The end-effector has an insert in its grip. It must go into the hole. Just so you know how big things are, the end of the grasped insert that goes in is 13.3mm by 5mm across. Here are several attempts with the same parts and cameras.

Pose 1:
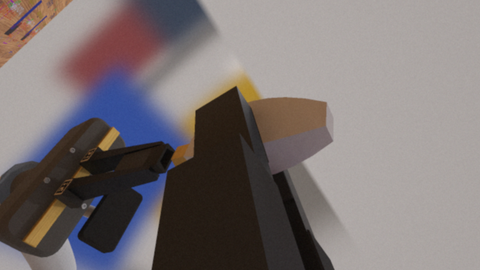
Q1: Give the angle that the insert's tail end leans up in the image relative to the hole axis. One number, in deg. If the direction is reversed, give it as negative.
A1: 0

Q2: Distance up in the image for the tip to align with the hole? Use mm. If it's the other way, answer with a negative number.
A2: 0.0

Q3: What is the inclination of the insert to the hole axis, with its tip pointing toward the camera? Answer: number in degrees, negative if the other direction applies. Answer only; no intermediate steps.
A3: 0

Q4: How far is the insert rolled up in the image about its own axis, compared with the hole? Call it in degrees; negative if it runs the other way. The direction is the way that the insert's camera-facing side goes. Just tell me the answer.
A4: 0

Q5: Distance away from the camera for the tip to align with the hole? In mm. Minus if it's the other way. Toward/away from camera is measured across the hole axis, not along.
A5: 0.0

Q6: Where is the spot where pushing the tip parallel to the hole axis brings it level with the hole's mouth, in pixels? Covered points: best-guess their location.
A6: [166, 157]

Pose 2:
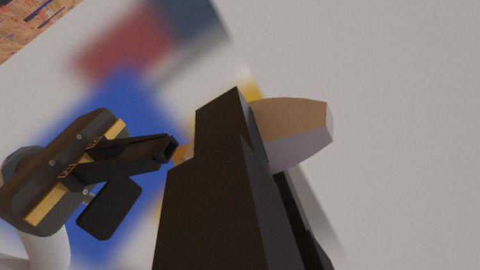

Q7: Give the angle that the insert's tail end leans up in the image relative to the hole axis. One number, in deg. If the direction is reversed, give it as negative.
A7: 3

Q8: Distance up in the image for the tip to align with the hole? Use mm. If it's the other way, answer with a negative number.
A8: 4.5

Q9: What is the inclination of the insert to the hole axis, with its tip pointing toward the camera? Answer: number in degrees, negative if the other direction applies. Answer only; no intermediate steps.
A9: 0

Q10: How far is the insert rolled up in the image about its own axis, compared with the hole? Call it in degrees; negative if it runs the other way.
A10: -4

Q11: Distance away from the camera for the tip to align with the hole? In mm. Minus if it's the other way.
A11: 5.4

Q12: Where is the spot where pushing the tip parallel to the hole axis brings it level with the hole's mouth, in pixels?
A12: [164, 157]

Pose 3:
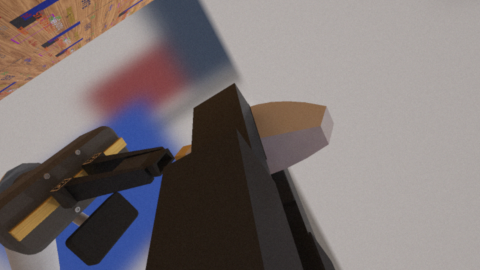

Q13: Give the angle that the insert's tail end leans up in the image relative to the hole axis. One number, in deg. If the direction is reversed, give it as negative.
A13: -1

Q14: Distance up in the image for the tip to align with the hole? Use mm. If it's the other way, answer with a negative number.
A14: -2.1

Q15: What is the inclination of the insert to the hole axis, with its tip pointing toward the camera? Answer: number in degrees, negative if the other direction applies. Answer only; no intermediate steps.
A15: -4

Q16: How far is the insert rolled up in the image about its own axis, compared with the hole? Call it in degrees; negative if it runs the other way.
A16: -2

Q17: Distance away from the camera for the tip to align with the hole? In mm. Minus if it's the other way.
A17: -5.2

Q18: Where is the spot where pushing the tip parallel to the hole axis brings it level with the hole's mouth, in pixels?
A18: [169, 157]

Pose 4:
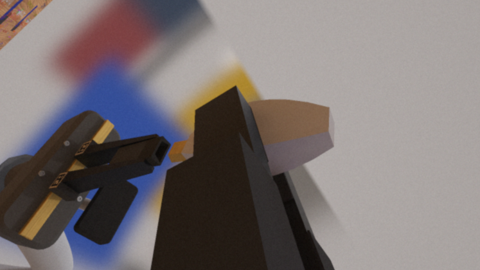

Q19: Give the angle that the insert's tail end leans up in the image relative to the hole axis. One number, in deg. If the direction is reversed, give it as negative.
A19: -2

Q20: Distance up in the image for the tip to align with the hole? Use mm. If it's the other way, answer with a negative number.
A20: 2.0

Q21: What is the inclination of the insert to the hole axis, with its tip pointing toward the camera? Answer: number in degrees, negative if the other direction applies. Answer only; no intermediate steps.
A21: 2

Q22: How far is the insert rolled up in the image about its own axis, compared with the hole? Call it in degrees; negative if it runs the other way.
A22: 2

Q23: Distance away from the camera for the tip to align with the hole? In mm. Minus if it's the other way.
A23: 1.6

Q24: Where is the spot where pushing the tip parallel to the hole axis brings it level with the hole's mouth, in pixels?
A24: [160, 154]

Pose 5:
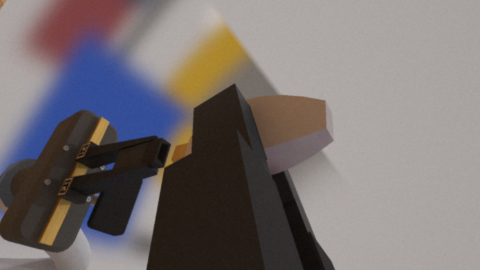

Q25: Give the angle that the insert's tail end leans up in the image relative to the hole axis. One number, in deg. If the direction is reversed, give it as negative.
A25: 0

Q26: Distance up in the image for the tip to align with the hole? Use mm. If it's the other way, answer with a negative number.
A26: 3.4

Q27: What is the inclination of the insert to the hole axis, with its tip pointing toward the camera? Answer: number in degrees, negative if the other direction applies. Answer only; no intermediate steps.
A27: 0

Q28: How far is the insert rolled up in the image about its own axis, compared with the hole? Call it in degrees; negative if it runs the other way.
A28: 3

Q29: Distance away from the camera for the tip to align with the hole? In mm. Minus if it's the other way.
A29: 2.4

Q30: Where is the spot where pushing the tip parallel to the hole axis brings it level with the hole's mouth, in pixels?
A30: [161, 158]
